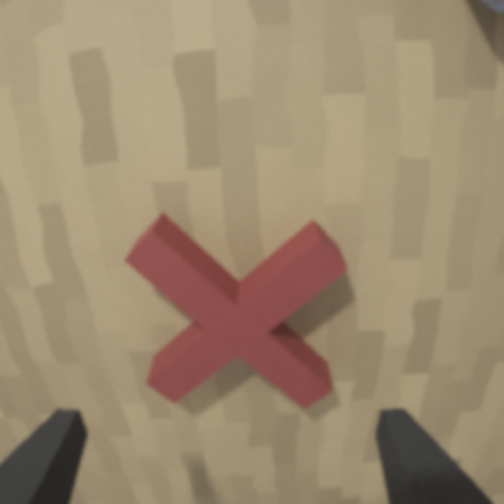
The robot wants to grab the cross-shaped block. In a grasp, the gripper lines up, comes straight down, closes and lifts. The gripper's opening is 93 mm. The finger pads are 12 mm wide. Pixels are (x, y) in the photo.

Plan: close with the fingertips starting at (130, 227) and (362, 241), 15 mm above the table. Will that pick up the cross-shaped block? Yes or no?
No
